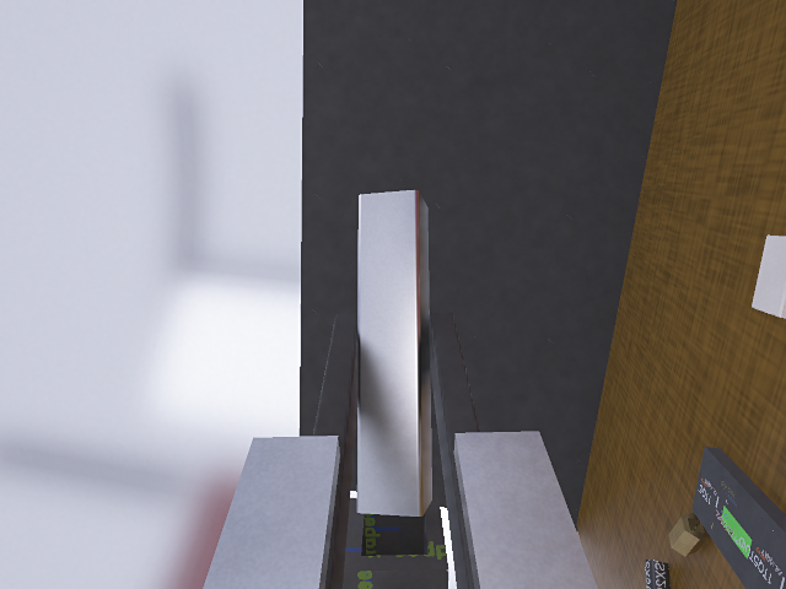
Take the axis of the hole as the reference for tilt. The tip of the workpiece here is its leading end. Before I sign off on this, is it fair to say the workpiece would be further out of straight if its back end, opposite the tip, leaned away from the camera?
Yes
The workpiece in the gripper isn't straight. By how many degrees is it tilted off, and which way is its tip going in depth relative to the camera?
25°, tip toward the camera
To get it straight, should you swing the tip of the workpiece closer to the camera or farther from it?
farther
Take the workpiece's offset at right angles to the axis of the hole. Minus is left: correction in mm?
-0.7 mm
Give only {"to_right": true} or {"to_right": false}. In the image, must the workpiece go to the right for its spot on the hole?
{"to_right": false}
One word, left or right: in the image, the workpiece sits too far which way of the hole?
right
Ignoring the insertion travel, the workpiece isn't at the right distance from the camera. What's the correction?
Move it farther from the camera.
